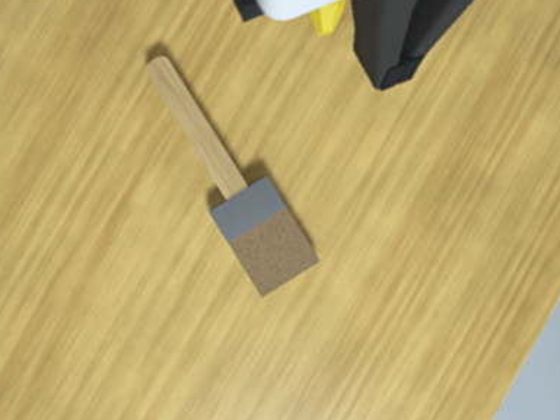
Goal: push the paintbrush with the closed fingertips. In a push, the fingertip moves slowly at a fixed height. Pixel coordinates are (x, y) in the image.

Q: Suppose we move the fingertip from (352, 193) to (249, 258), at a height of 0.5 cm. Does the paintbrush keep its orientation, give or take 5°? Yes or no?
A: No
